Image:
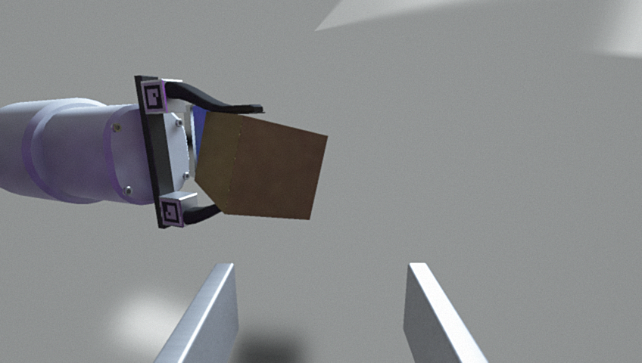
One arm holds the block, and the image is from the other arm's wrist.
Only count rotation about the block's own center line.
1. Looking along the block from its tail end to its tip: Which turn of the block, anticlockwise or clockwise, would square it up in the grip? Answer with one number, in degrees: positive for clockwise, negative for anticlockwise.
16
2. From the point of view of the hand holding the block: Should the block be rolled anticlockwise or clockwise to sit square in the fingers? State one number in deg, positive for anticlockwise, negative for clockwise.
-16
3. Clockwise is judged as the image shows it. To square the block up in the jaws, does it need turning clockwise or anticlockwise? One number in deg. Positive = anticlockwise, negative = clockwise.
16
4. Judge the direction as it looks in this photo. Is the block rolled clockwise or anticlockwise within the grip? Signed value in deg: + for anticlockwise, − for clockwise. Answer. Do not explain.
-16
